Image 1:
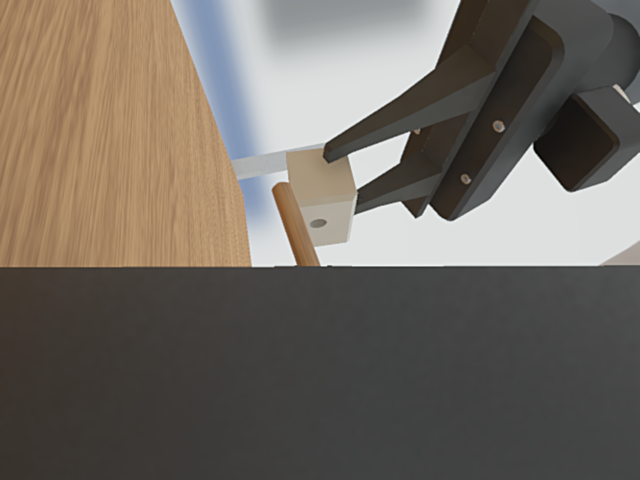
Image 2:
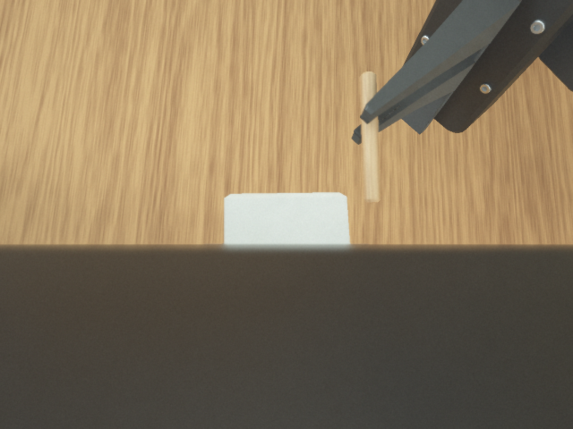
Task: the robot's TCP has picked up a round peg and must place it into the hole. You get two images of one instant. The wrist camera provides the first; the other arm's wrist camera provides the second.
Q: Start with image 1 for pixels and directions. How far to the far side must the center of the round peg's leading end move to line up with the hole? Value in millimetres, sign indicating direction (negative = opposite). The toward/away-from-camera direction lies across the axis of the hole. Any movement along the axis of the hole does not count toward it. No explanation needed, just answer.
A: +31.6
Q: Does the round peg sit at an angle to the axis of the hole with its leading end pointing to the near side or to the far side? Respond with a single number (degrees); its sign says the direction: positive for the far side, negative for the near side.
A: -1
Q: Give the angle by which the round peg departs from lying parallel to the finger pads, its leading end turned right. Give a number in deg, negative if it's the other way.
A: -18
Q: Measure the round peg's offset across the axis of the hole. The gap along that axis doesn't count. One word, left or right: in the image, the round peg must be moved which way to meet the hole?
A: right
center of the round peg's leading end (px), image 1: (280, 185)
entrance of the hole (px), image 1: (318, 223)
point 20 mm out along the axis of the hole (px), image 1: (327, 272)
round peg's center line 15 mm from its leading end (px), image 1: (295, 227)
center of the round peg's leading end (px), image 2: (372, 202)
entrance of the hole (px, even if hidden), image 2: (292, 202)
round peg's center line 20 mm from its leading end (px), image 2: (370, 149)
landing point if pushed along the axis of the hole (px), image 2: (372, 209)
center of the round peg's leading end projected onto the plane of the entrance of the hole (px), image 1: (279, 178)
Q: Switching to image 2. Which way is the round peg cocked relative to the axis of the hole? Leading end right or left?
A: left
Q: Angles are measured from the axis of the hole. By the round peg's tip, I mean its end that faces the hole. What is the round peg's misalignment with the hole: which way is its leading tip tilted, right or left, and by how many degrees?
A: Left, 2 degrees
